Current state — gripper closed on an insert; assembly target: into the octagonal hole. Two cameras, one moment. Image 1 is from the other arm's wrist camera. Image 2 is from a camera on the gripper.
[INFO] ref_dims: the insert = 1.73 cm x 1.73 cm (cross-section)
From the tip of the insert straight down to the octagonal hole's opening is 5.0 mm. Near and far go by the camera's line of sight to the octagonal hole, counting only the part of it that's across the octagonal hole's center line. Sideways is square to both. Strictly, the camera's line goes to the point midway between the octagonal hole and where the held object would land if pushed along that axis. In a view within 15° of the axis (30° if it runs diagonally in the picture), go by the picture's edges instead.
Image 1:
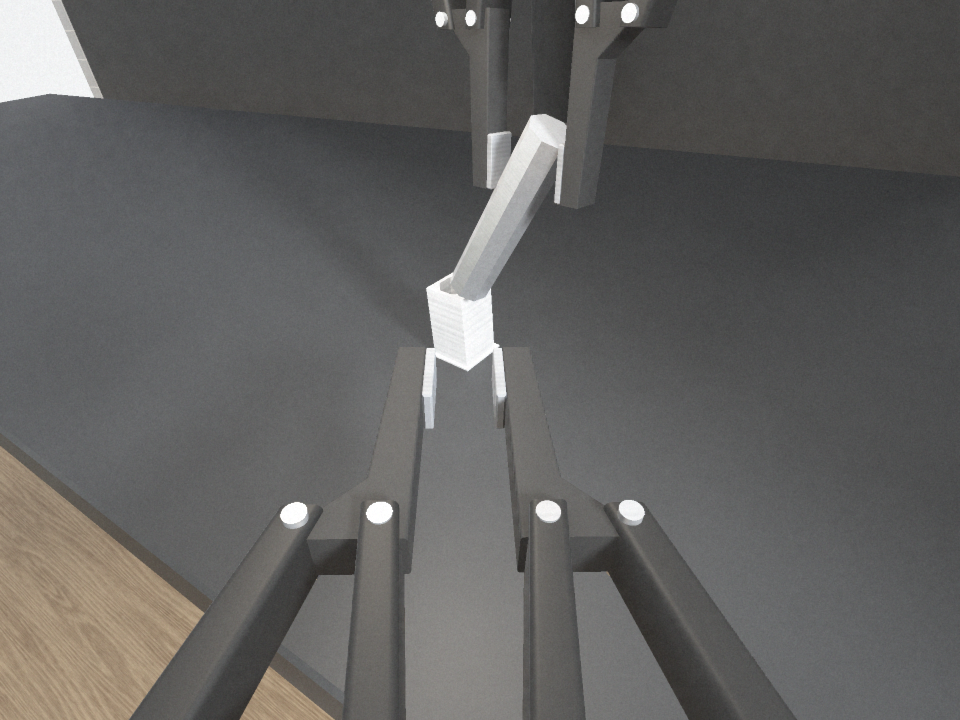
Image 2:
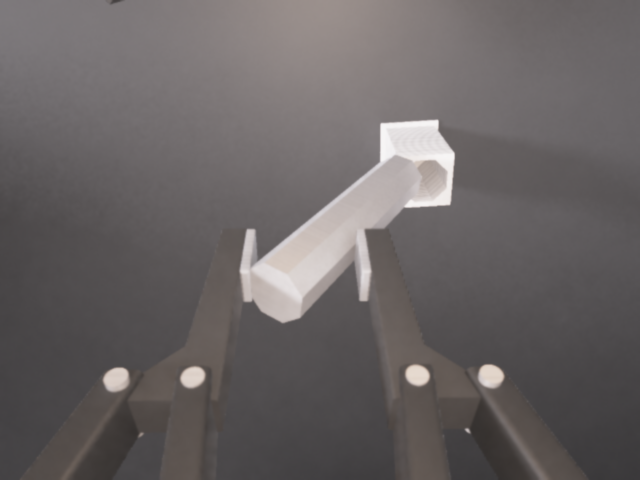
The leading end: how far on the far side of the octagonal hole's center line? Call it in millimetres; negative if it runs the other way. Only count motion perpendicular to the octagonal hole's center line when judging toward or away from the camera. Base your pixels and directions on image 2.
-9
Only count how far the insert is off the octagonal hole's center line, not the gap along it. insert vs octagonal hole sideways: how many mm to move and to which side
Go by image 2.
8 mm, right
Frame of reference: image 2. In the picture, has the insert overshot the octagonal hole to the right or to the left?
It has overshot to the left.
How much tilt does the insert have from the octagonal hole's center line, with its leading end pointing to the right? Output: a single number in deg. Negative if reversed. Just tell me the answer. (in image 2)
+28.8
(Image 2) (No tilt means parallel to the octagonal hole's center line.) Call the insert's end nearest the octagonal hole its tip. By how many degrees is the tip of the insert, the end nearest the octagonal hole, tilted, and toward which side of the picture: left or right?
28.8° to the right
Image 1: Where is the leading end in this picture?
[469, 285]
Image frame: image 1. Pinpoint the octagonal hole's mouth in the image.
[458, 284]
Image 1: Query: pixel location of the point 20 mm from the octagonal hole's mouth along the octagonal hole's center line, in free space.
[454, 246]
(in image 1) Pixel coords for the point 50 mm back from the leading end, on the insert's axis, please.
[512, 205]
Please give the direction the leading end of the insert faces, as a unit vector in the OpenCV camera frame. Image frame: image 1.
[-0.36, 0.52, 0.78]
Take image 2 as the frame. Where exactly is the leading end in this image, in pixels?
[399, 177]
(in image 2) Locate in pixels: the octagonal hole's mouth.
[424, 181]
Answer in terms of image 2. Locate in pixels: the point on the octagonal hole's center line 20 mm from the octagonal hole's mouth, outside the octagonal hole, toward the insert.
[435, 202]
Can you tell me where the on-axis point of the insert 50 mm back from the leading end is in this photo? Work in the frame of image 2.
[336, 235]
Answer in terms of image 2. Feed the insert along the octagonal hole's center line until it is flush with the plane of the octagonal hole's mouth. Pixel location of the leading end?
[397, 172]
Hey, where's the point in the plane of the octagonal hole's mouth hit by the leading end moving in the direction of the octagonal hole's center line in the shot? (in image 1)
[469, 294]
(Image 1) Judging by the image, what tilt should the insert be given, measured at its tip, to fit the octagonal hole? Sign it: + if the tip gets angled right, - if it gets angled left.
22.8°
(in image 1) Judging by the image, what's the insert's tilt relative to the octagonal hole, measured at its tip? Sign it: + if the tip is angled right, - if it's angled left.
-22.8°
